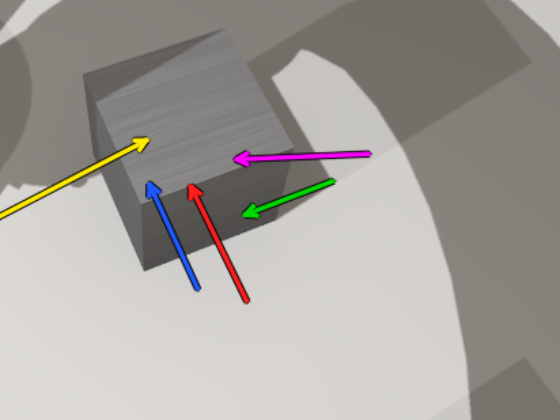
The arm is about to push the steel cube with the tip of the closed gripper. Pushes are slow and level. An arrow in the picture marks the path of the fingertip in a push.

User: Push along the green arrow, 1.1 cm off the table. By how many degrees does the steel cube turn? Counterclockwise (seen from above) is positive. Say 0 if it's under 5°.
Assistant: -33
